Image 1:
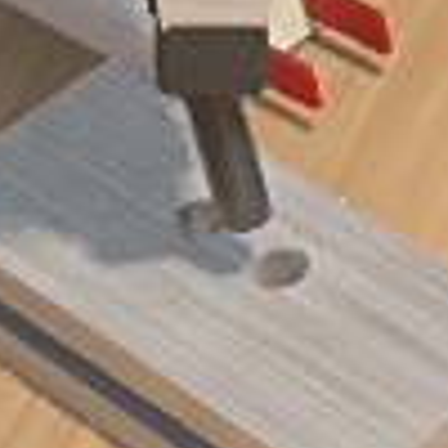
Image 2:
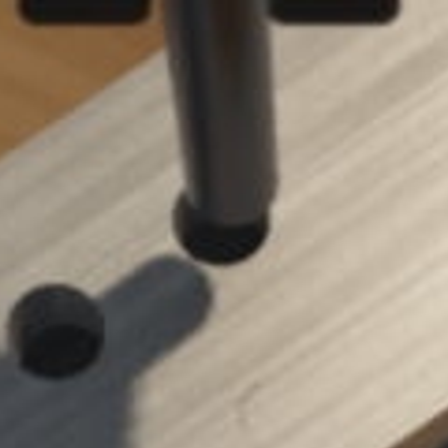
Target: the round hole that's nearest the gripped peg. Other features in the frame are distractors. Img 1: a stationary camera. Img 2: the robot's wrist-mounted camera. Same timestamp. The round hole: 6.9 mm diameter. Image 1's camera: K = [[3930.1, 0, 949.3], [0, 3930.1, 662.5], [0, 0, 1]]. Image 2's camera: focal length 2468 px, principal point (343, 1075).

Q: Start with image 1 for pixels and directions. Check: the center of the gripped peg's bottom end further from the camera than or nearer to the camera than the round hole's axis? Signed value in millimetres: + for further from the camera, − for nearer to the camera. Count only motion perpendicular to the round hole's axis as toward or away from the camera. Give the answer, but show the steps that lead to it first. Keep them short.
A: Image 1: lower end at (246, 218), round hole at (280, 268)
Image 2: lower end at (232, 185), round hole at (221, 218)
Let g be the gap along the axis, d the offset away from image 1's camera, and s the offset to the right in image 1
s ≈ -2.1 mm
In image 1 it looks 6.3 mm out along the axis: 0.75 g + 0.66 d = 6.3
In image 2 it looks 1.0 mm across the axis (right is positive): -1.0 d + 0.03 s = 1.0
Solving: g = 9.3 mm, d = -1.1 mm
Final answer: -1.1

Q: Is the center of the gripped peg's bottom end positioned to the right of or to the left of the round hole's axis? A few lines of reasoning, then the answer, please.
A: Lower end at (246, 218), round hole at (280, 268)
Gap along the axis ≈ 9.3 mm
Pushed straight in, it lands at (264, 278)
Its miss has a component of 18.3 px to the left
Scale that way ≈ 8.79 px/mm
Offset = 18.3 / 8.79 = 2.1 mm
Final answer: left

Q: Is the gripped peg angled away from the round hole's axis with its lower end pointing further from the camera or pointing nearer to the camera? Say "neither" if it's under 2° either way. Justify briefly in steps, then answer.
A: If it were straight, the gripped peg would be seen about 50° from end-on
It's seen about 50° from end-on
Its top leans 50 - 50 = 0°
Final answer: neither

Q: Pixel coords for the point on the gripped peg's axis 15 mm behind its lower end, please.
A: (217, 117)

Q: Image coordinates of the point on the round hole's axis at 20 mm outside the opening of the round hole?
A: (242, 136)

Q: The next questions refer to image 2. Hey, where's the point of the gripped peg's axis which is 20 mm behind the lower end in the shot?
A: (216, 25)

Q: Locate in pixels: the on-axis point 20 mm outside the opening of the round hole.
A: (205, 73)

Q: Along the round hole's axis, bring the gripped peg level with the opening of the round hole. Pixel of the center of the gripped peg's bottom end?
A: (238, 246)
